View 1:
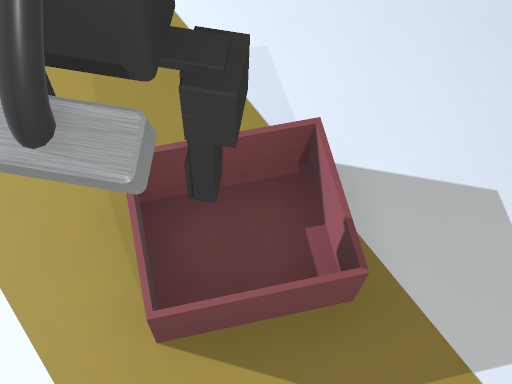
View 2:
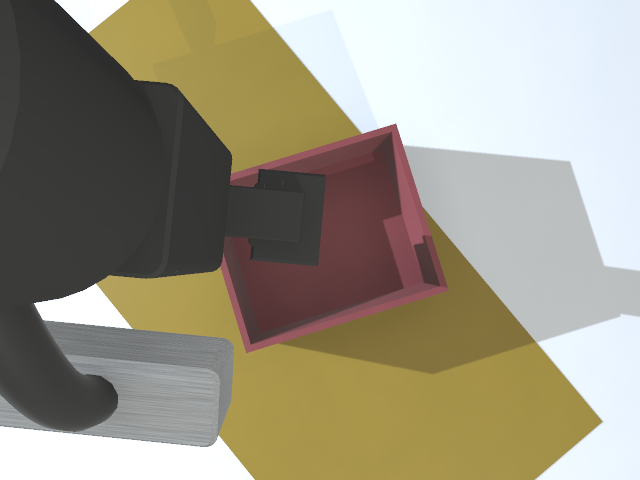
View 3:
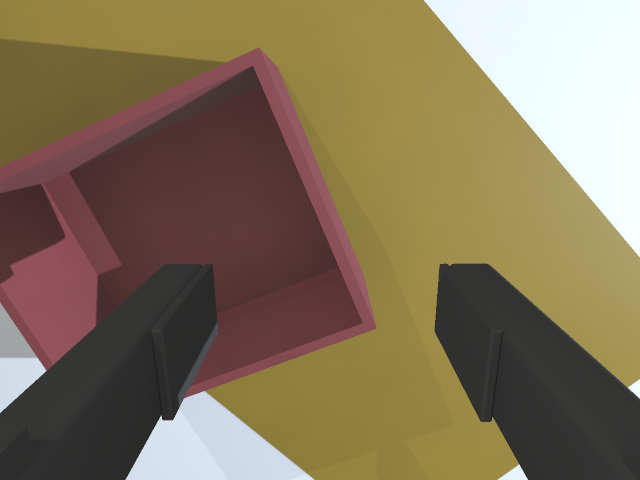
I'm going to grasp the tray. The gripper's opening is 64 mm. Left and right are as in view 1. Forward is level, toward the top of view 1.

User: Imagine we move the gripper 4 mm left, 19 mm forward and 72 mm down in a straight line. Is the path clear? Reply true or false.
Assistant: true
